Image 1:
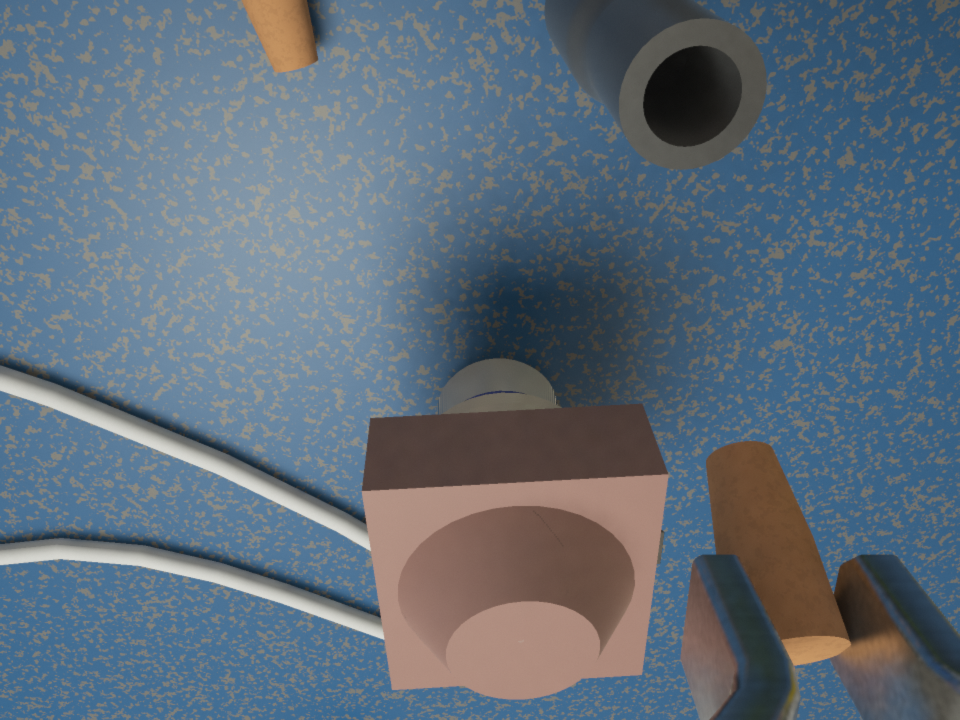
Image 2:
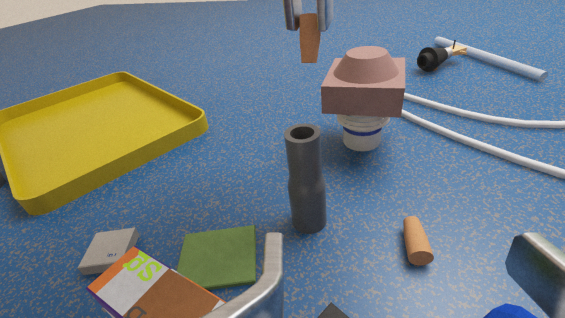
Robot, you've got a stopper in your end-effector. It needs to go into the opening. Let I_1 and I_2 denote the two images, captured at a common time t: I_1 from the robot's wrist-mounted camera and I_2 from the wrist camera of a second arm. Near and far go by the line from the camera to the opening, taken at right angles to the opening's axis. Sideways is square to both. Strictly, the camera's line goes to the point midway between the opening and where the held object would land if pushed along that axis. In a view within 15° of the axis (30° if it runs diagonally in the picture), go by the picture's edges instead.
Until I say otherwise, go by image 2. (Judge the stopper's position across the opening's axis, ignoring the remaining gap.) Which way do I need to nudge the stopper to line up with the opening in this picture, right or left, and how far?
Left, 6 mm
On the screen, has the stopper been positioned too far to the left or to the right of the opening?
It has been positioned too far to the right.
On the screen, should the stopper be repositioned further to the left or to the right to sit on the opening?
It should be repositioned further to the left.
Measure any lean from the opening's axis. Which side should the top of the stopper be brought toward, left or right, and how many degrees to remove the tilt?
Left, 6°
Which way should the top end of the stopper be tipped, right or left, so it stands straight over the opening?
It should be tipped left.
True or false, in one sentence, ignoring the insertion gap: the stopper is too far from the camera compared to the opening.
True, it is too far from the camera.
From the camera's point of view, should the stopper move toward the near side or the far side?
Toward the near side.
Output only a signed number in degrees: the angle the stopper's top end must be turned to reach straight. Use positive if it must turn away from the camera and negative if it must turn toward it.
-20
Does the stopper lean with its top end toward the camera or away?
away
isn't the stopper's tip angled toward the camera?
yes
